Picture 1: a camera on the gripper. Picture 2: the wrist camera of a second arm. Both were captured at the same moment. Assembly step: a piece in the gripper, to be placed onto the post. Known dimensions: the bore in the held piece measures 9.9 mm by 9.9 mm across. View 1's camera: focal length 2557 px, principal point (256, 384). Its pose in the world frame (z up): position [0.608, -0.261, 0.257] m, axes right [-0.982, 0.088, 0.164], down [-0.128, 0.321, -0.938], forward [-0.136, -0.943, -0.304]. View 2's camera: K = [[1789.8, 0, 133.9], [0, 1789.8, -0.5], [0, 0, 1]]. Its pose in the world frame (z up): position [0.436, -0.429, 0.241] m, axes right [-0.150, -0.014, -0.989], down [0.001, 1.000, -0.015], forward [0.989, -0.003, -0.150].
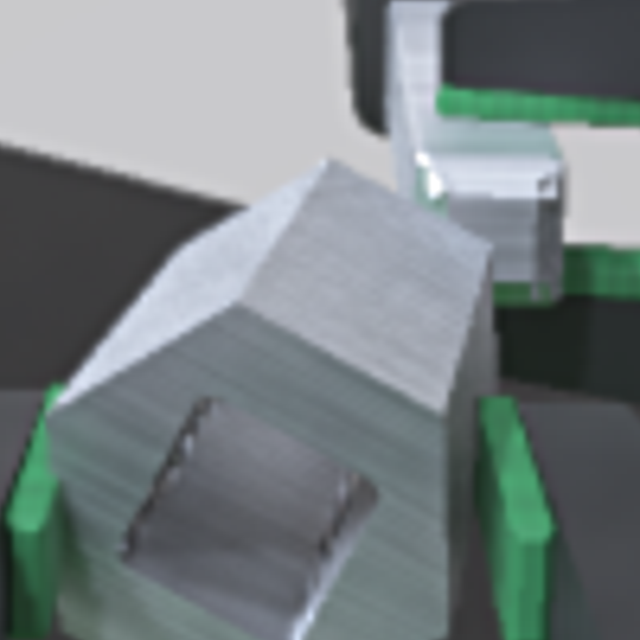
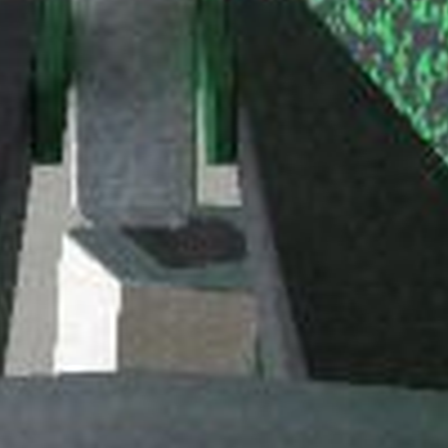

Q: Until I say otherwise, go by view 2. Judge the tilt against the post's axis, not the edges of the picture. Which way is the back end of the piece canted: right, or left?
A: It's canted left.
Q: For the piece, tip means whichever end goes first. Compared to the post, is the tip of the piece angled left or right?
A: Right.
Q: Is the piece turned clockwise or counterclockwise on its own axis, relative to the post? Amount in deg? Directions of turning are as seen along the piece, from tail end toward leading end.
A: 26 degrees clockwise
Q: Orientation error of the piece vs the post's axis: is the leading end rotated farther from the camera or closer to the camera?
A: Closer
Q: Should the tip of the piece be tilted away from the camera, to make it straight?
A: Yes
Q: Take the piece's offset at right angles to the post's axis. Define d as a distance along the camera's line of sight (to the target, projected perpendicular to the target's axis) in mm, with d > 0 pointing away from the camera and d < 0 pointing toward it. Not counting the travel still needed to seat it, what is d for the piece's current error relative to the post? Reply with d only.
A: 9.4
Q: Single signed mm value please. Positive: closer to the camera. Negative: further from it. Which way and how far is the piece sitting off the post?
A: -9.4
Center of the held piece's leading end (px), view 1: (338, 333)
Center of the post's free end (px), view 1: (490, 239)
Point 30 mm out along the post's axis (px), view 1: (531, 404)
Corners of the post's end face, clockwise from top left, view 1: (430, 177), (556, 180), (549, 300), (425, 297)
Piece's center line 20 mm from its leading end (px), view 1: (293, 427)
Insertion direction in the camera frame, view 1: [0.02, -0.33, 0.94]
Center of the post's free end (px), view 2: (134, 218)
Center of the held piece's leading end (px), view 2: (194, 241)
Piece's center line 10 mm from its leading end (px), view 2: (186, 352)
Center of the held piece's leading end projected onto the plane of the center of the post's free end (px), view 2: (194, 193)
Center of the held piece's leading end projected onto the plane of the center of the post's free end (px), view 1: (337, 313)
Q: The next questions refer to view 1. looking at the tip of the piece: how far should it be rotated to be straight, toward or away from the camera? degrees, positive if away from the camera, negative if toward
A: -5°
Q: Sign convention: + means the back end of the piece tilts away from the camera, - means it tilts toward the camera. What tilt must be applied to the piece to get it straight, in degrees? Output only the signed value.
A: +5
